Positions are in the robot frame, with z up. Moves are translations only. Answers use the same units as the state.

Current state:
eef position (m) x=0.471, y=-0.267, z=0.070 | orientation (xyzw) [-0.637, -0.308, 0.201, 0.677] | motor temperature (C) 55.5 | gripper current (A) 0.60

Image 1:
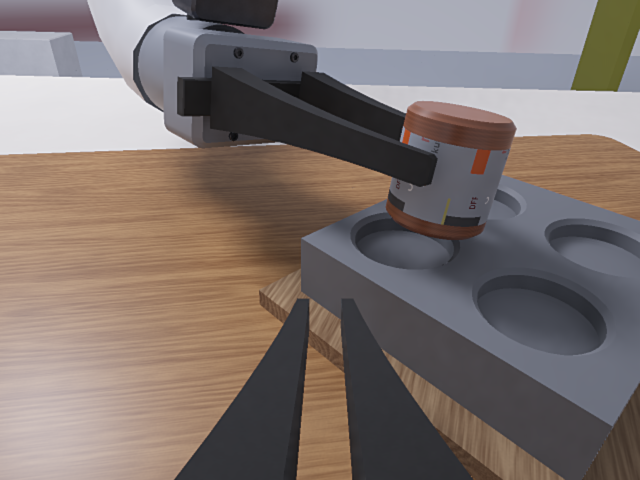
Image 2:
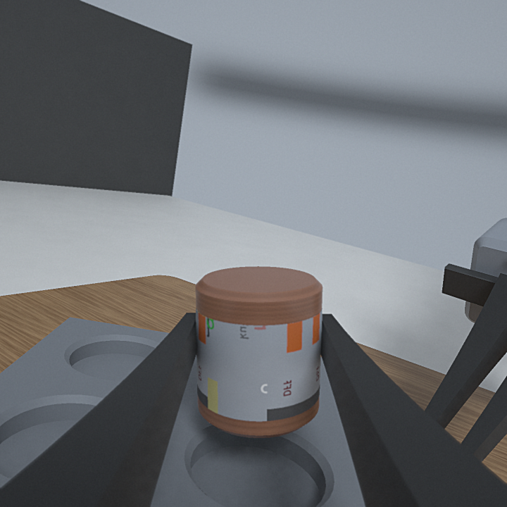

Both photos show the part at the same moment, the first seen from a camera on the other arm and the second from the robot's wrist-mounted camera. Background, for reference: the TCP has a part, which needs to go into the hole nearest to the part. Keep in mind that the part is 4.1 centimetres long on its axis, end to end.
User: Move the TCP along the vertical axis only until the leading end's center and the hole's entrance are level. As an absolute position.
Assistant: x=0.471, y=-0.267, z=0.059
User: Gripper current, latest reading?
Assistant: 0.60 A
